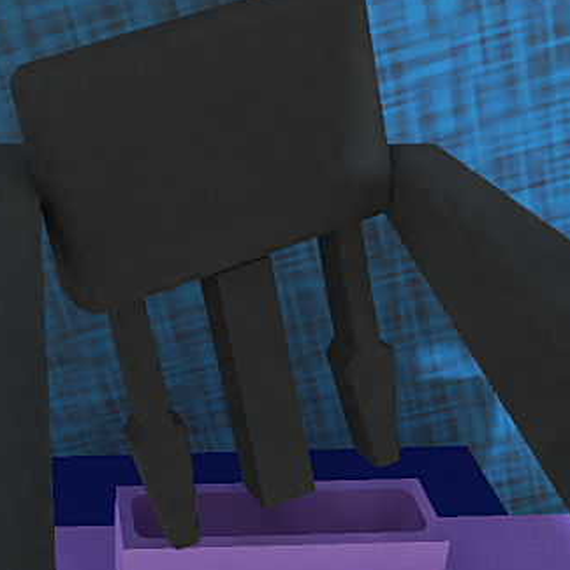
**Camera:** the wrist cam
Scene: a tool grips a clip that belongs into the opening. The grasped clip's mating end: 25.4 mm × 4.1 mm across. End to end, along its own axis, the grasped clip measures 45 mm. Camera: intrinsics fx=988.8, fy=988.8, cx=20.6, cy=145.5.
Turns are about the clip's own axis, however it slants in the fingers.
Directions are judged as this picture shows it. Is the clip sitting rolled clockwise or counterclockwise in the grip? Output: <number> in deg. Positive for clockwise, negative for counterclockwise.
-15
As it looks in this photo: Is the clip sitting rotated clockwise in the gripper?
No
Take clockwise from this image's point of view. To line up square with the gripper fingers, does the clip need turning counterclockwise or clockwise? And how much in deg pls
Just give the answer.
15 degrees clockwise
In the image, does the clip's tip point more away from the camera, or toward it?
Away
